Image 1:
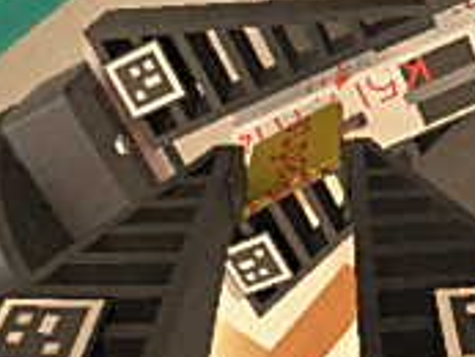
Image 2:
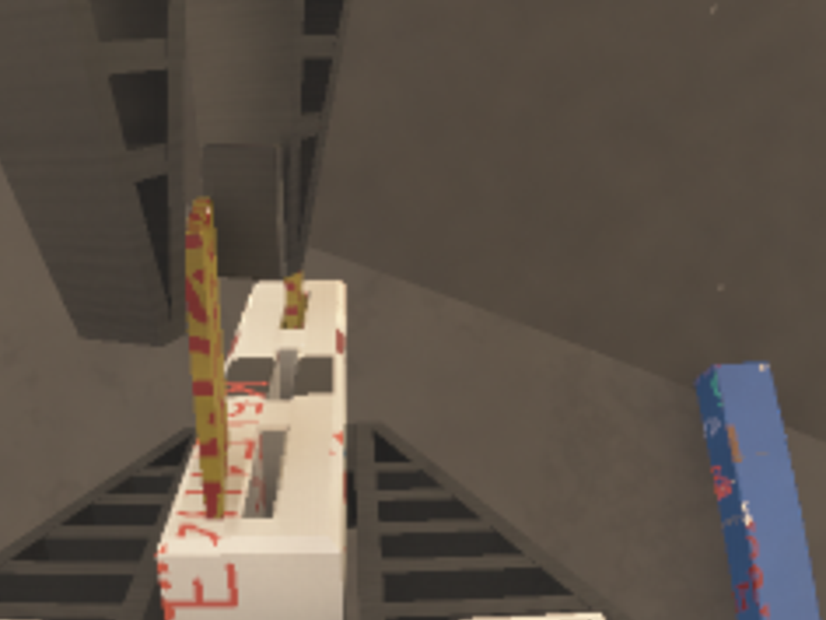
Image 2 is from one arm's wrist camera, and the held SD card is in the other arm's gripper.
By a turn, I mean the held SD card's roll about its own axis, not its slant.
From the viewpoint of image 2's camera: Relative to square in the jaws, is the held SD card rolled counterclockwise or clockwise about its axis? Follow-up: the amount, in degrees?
27° counterclockwise
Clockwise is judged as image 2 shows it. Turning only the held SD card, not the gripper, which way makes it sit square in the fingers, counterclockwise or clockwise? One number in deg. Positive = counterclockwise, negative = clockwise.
-27
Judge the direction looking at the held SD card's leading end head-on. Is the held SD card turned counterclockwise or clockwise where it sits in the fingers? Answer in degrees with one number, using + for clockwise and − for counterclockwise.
27
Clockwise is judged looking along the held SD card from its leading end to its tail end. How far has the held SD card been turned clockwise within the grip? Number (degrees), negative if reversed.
27
